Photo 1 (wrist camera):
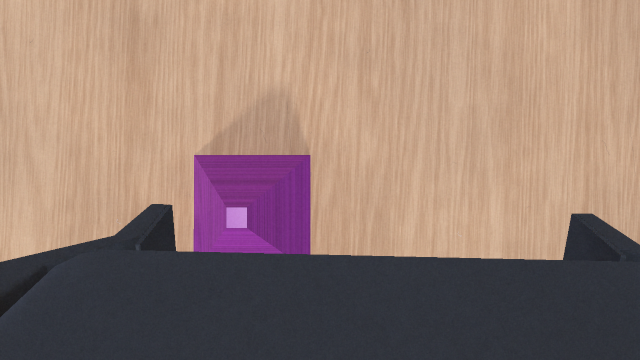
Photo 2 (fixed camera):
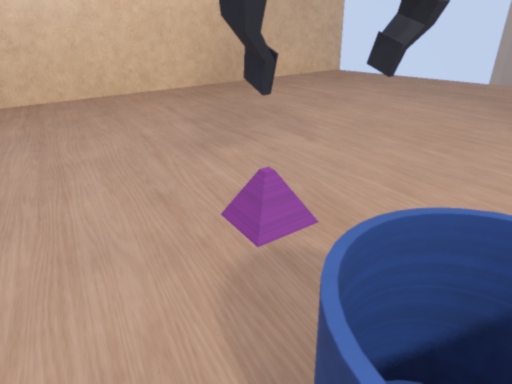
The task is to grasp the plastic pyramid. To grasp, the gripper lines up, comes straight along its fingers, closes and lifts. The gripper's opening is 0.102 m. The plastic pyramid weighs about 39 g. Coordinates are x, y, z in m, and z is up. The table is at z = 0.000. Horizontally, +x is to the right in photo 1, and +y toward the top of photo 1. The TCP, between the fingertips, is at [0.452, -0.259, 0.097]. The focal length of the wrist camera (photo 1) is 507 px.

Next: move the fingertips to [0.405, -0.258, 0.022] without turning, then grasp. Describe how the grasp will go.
It slips out of the fingers as they lift.

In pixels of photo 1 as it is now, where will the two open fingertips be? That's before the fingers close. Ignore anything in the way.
[117, 225] and [364, 230]
